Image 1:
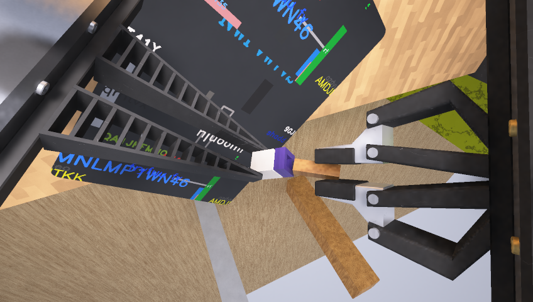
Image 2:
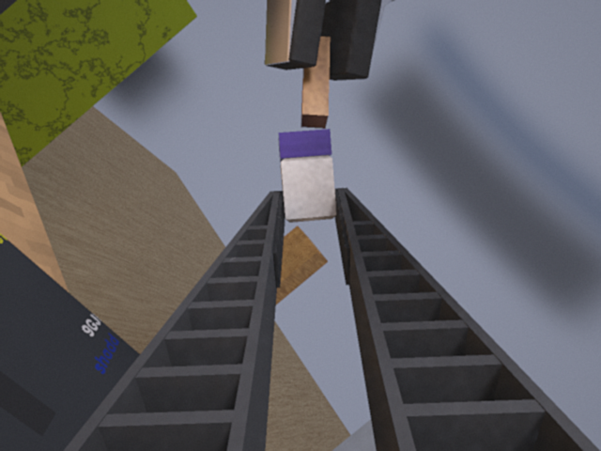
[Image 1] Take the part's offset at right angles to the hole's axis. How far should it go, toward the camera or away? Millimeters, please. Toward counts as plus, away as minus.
-2.0 mm

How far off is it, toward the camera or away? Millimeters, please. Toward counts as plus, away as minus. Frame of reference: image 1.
+2.0 mm

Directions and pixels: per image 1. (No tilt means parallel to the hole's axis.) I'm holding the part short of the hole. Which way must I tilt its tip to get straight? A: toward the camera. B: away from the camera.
B

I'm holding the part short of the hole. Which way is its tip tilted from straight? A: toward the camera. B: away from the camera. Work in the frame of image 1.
A

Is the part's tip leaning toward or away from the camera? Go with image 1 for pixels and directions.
It's leaning toward the camera.

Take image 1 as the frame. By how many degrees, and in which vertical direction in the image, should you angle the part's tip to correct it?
15° down

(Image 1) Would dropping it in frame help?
No

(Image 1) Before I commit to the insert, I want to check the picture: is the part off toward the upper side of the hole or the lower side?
It's off toward the lower side in the picture.

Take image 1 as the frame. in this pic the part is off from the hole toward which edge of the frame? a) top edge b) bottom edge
b
